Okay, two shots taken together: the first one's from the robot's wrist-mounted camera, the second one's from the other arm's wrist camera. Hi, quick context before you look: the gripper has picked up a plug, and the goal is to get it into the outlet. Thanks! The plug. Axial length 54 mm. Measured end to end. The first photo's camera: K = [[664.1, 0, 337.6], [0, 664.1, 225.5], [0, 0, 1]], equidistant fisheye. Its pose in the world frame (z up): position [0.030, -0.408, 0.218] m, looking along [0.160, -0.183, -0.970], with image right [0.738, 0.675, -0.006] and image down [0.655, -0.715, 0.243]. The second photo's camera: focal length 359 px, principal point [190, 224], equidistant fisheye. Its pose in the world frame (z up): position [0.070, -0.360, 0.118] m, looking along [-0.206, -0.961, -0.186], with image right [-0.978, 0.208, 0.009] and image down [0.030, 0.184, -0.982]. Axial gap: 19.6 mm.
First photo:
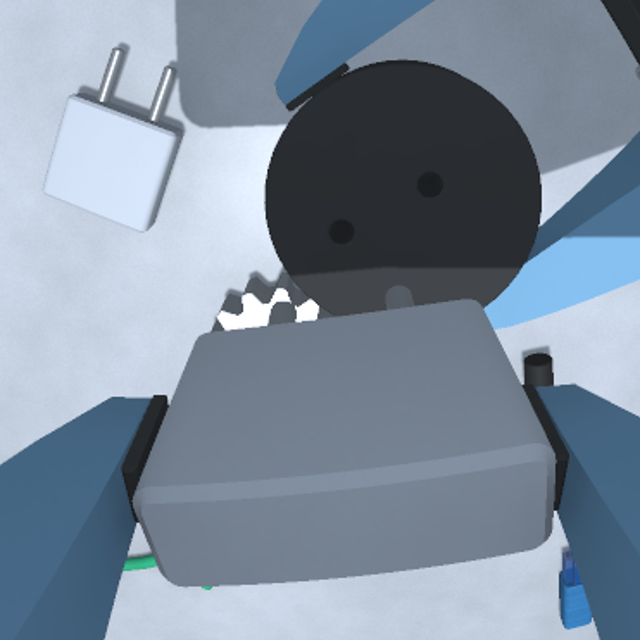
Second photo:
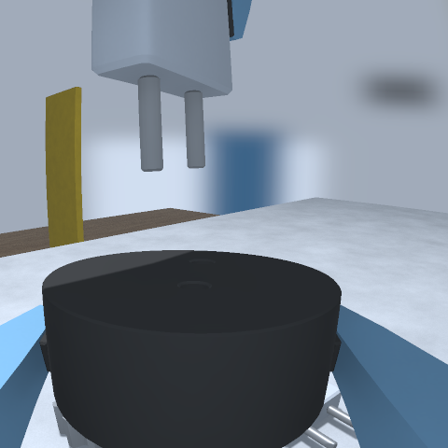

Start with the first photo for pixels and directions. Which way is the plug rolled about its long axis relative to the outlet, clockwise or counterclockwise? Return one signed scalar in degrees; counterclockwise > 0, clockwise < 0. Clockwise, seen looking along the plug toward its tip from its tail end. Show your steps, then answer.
Across its tip, its midline runs from [271, 313] to [410, 294]
Matched to the outlet, that would run from [281, 335] to [402, 270]
So it's rolled about 22° clockwise
Answer: -22

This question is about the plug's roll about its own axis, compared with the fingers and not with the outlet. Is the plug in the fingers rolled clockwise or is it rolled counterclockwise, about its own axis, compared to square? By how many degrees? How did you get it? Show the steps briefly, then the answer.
Across its tip, its midline runs from [271, 313] to [410, 294]
Square in the fingers, that would run from [270, 305] to [411, 301]
So it's rolled about 6° counterclockwise
Answer: 6 degrees counterclockwise

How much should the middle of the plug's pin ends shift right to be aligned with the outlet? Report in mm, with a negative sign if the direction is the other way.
5.6

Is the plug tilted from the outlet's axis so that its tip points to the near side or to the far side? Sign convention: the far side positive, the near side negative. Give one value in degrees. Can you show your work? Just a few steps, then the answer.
Tip at [340, 304]
50 mm back along its center line: [346, 508]
If it were straight, that would be at [301, 501]
The difference has a component of 1.3 px to the far side
At about 7.57 px/mm, that's 1.3 / 7.57 = 0.2 mm
Its tail end leans asin(0.2 / 50) = 0° that way
Answer: 0

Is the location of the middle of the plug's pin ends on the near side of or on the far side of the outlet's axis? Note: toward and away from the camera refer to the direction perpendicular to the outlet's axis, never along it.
far side

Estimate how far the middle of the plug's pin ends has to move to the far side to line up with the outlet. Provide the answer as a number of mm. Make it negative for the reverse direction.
-11.7

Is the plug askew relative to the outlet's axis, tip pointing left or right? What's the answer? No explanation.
left

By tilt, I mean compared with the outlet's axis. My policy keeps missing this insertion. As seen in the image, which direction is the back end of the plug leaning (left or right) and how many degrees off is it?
Right, 5 degrees

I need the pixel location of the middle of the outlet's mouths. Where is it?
[385, 209]

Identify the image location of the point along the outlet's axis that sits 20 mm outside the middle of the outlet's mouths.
[383, 241]

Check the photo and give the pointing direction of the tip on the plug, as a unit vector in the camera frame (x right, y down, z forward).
[-0.01, -0.29, 0.96]

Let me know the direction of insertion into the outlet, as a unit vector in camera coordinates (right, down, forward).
[0.08, -0.28, 0.96]

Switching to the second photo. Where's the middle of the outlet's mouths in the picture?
[199, 271]

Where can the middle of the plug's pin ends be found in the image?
[176, 169]

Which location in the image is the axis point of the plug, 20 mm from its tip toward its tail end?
[173, 79]

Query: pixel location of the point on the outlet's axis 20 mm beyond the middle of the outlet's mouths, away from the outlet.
[201, 164]

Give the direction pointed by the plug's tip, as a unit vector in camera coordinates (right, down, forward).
[0.04, 0.99, 0.17]

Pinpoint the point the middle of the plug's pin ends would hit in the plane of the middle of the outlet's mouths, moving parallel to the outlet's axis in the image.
[175, 258]

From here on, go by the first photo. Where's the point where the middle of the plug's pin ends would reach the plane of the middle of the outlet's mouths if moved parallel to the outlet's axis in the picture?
[348, 264]
